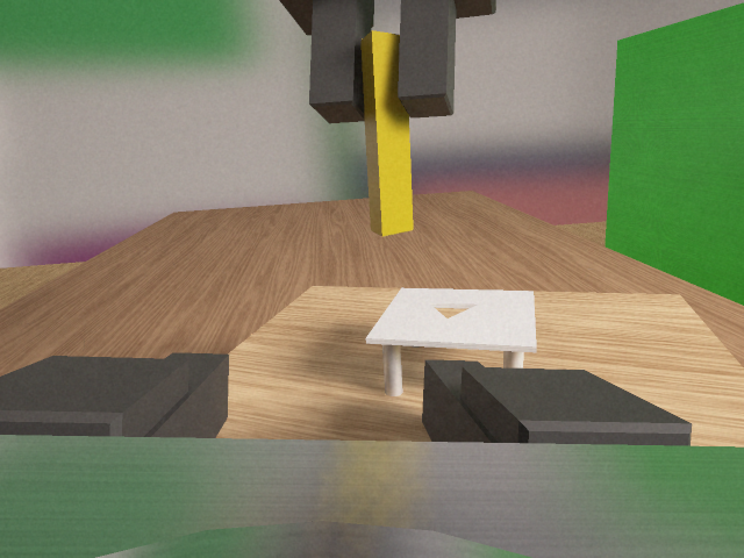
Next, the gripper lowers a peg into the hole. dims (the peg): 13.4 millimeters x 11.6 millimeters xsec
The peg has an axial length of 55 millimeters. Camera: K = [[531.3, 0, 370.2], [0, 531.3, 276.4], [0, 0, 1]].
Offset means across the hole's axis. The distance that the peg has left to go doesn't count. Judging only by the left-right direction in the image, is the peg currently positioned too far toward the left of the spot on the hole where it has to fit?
Yes
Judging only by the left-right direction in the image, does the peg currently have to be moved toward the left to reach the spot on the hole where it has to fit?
No
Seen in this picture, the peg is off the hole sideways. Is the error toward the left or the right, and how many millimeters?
Toward the left, 18 mm
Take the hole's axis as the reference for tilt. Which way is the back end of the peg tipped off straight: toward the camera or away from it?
The back end is tipped away from the camera.
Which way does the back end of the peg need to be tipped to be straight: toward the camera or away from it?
The back end needs to be tipped toward the camera.
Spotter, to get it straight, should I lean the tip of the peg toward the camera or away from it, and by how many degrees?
Away from the camera, 2°
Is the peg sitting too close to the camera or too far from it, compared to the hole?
Too far
